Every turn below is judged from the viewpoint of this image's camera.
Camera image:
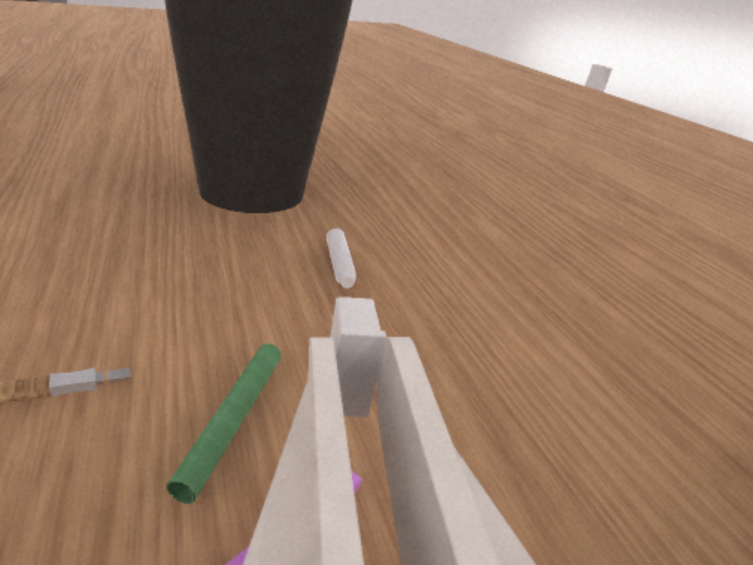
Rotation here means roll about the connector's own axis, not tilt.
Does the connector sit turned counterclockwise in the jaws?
No
